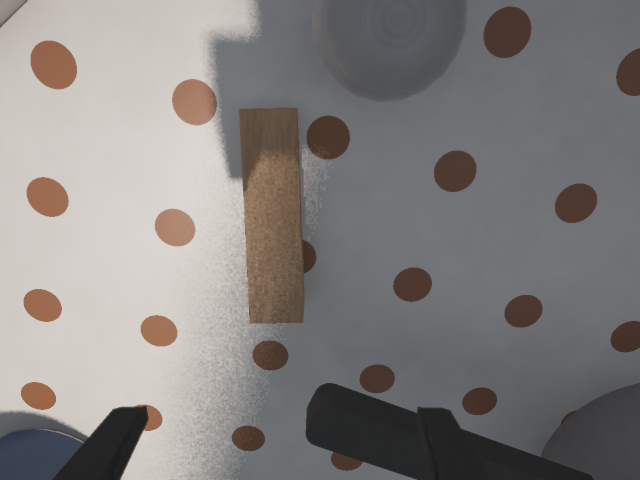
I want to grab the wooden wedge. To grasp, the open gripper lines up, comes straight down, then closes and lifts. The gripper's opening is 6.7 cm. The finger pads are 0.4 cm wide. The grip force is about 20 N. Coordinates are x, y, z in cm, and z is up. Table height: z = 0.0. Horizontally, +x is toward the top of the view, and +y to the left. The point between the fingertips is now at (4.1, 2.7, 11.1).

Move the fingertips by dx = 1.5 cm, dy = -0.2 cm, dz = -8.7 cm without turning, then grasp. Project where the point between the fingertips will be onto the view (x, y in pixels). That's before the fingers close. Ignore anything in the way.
(301, 230)

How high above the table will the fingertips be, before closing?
2.5 cm

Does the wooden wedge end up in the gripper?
No.

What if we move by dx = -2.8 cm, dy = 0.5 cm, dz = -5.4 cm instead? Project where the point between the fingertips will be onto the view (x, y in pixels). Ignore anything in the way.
(282, 368)

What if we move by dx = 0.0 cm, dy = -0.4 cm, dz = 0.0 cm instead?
(296, 412)

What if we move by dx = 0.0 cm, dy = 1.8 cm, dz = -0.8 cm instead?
(216, 390)
